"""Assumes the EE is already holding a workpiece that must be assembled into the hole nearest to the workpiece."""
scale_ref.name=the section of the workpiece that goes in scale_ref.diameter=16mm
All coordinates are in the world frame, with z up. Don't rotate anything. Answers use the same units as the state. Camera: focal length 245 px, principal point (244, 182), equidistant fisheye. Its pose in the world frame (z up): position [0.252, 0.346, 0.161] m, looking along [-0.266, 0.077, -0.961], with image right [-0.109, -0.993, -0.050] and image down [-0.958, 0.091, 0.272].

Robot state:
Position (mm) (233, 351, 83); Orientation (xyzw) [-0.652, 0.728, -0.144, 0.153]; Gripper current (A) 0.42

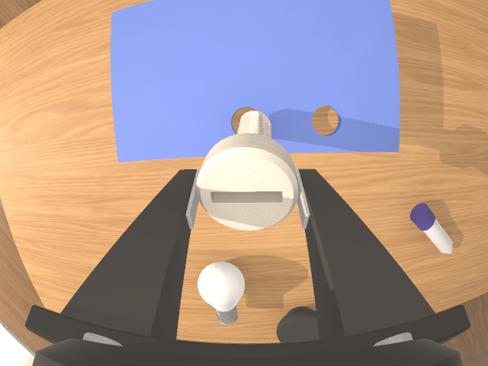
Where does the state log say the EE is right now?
(233, 351, 83)

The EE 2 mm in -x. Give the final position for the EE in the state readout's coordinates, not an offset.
(231, 351, 83)
